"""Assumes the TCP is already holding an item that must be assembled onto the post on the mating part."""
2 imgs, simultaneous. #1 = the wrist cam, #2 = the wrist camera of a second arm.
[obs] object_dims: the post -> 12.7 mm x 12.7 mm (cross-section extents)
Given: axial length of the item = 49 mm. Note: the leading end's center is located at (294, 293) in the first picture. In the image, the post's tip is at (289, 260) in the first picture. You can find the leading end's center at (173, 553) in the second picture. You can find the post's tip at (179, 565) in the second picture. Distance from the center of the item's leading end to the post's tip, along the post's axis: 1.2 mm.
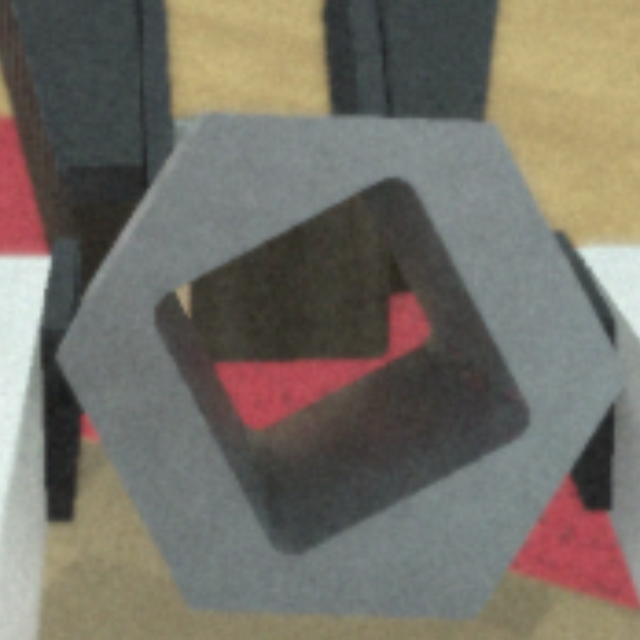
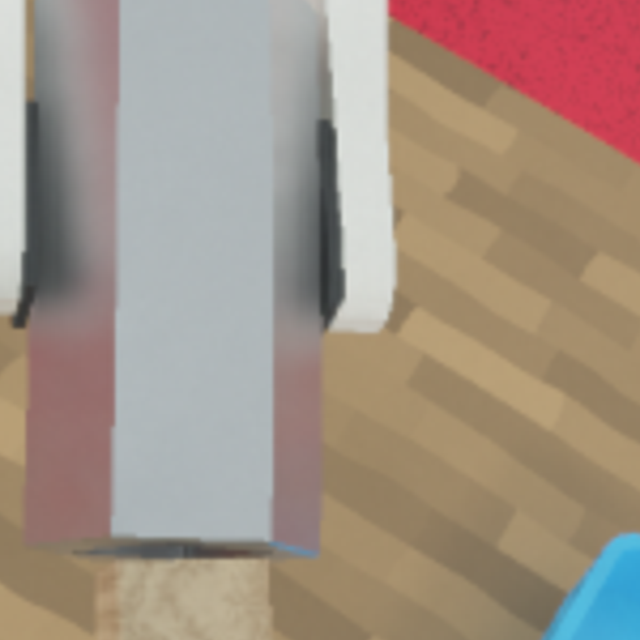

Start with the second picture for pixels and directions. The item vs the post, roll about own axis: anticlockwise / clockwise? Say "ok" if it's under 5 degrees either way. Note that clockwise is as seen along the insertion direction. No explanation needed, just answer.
Anticlockwise
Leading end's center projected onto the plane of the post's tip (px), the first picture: (292, 291)
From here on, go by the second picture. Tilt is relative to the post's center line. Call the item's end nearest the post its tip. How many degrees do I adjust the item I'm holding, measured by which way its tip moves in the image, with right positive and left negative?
3°
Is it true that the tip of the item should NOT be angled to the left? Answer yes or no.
yes
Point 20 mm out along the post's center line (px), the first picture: (322, 281)
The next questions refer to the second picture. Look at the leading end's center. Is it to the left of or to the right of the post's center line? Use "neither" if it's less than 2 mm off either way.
neither
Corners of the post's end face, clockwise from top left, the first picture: (186, 161), (388, 157), (391, 359), (190, 364)
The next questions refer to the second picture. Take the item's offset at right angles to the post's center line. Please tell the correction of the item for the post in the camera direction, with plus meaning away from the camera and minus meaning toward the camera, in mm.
-2 mm
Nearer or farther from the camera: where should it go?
nearer
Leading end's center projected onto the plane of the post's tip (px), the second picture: (173, 567)
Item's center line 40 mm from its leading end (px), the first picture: (330, 348)
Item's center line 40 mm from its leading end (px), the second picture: (177, 101)
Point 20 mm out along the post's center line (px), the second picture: (171, 330)
